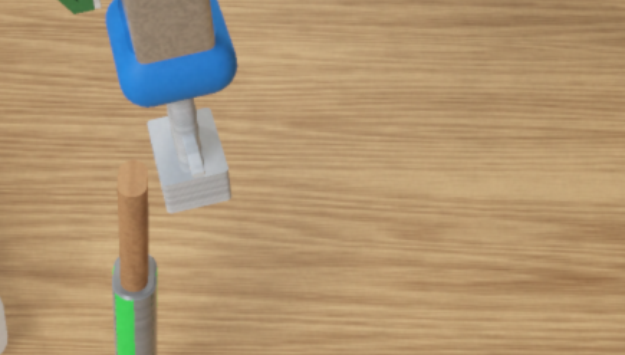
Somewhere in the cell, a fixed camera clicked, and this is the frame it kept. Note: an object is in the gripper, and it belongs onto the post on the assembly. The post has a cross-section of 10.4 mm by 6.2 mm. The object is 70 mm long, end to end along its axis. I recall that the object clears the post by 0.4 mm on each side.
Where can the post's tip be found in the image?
[132, 178]

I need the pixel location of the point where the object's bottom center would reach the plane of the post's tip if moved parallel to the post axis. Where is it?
[191, 182]

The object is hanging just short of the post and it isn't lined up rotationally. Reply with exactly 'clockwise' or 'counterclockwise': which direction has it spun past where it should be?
counterclockwise

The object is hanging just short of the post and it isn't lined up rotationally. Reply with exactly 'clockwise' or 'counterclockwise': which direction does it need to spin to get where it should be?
clockwise

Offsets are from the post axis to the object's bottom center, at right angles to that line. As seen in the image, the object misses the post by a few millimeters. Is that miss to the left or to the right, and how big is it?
To the right, 12 mm

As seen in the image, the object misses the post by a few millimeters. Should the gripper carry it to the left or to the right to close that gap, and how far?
To the left, 12 mm

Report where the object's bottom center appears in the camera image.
[191, 174]

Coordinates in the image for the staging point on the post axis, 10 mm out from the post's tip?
[131, 144]

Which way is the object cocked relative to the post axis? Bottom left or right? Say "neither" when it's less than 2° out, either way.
right

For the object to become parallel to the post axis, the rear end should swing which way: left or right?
right

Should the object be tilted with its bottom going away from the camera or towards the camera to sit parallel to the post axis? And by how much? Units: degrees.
towards, 5°

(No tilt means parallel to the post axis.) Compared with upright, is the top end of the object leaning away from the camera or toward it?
toward

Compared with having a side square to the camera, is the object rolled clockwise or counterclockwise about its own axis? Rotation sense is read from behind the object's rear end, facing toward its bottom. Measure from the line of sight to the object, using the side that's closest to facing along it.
counterclockwise

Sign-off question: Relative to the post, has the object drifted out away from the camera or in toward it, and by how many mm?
In toward the camera, 1 mm

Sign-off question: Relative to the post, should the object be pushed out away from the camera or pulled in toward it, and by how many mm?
Out away from the camera, 1 mm

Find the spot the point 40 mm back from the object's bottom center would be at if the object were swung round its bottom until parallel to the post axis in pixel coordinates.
[195, 22]

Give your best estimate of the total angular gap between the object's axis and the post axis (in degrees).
8°
